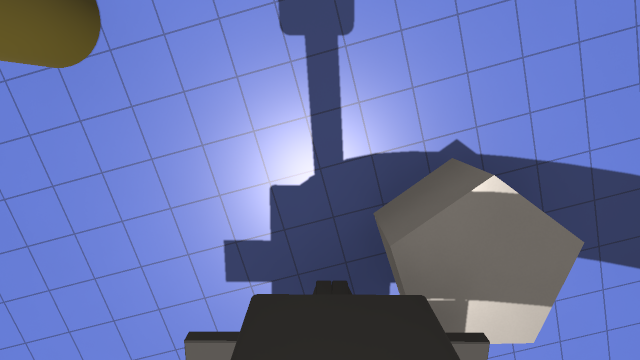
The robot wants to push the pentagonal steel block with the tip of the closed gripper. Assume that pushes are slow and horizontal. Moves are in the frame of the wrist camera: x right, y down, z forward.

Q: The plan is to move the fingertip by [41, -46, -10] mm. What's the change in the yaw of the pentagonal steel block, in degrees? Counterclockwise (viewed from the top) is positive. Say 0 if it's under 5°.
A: -33
